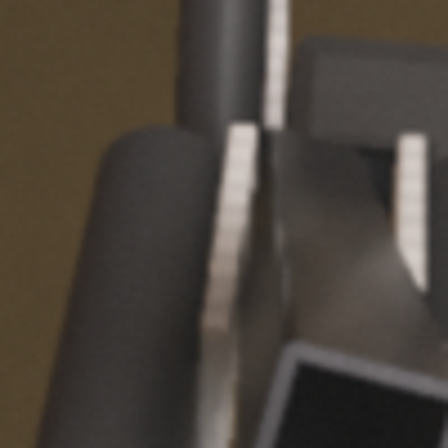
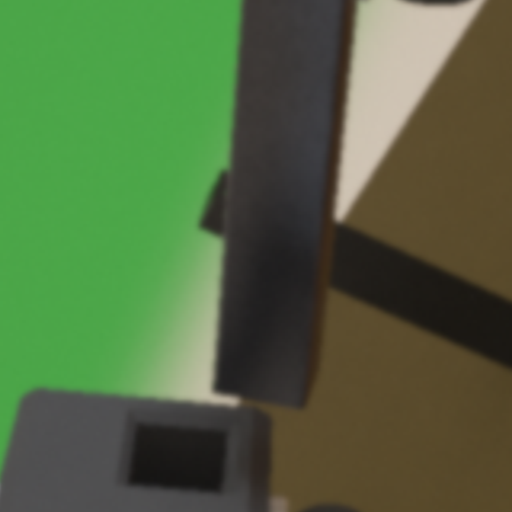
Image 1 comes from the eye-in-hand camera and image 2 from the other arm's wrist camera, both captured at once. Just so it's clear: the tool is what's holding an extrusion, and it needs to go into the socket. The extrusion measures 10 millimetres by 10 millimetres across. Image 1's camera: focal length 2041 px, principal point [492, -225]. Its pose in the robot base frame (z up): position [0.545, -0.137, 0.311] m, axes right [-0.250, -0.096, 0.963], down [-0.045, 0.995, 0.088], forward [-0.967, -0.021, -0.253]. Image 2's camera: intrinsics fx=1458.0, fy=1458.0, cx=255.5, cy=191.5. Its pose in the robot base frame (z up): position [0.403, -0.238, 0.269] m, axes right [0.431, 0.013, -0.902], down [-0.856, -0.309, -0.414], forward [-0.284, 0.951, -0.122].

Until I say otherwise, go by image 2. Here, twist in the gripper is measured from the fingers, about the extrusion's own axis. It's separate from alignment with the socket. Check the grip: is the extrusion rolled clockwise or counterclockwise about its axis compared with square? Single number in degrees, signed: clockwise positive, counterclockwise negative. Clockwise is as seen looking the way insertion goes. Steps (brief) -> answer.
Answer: Across its tip, its midline runs from [220, 371] to [313, 387]
Square in the fingers, that would run from [219, 376] to [313, 382]
So it's rolled about 12° clockwise
=> 12
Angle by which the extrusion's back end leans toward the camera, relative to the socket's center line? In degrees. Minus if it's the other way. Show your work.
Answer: If it were straight, the extrusion would be seen about 51° from end-on
It's seen about 61° from end-on
Its back end leans 61 - 51 = 10° away from the camera, so its tip points toward the camera
=> -10
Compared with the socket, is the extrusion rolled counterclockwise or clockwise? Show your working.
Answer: Across its tip, its midline runs from [220, 371] to [313, 387]
Matched to the socket, that would run from [219, 376] to [313, 383]
So it's rolled about 11° clockwise
=> Clockwise
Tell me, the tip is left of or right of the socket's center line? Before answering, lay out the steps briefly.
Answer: Tip at [266, 379], socket at [179, 449]
Gap along the axis ≈ 10.7 mm
Pushed straight in, it lands at [257, 456]
Its miss has a component of 78.7 px right
Scale that way ≈ 9.14 px/mm
Offset = 78.7 / 9.14 = 8.6 mm
=> Right
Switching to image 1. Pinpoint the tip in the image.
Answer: [300, 184]
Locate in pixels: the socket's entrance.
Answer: [376, 194]
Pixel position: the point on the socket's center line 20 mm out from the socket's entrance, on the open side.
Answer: [389, 185]
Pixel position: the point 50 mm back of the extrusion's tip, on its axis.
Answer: [315, 265]
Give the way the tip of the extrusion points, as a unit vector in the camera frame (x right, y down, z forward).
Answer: [-0.12, 0.07, 0.99]
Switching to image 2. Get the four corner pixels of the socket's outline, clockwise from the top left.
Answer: [137, 414], [229, 422], [224, 486], [127, 478]
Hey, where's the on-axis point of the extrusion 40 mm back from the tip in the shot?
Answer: [300, 11]
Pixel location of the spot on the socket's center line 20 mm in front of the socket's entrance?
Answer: [191, 301]
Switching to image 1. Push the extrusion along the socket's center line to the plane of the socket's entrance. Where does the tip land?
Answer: [297, 189]
